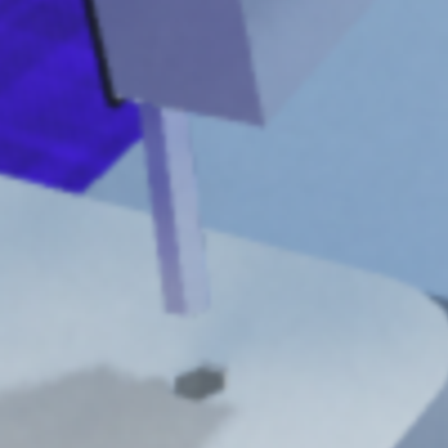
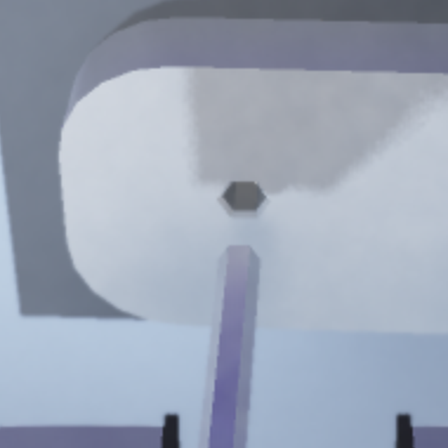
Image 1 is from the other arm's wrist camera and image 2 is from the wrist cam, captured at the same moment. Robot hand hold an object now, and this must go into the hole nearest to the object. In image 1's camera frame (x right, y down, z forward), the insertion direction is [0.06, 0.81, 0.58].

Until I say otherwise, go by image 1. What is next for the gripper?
It's lined up and straight, so guide it straight in.
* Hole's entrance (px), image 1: x=197, y=380
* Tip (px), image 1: x=187, y=304
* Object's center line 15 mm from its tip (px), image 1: x=168, y=143
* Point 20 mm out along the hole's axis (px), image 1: x=170, y=169
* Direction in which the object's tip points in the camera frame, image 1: [0.05, 0.81, 0.58]
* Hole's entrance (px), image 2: x=243, y=199
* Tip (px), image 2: x=239, y=256
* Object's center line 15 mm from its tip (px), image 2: x=227, y=393
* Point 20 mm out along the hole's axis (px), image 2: x=228, y=369
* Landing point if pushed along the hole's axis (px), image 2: x=244, y=200
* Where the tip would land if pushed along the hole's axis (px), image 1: x=197, y=379
